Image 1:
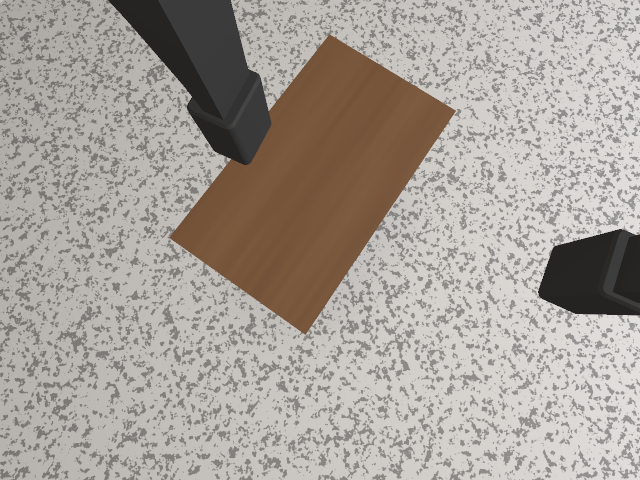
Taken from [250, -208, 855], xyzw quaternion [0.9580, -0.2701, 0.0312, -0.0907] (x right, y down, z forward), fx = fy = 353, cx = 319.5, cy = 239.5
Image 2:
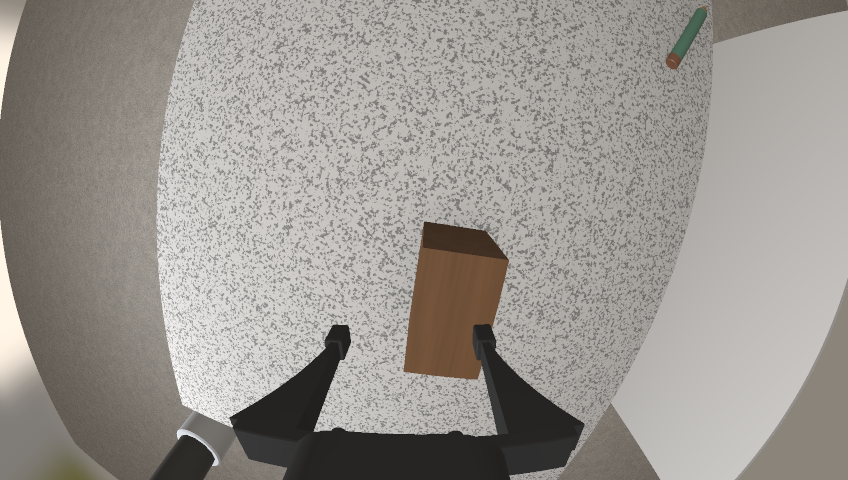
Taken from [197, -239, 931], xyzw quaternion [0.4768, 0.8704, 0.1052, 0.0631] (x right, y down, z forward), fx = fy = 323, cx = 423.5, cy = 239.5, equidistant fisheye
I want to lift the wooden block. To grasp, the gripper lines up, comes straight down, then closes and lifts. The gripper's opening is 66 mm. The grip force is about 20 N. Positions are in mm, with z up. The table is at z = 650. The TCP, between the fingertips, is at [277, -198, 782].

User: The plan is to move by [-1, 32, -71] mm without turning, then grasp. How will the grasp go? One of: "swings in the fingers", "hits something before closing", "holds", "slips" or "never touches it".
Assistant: holds
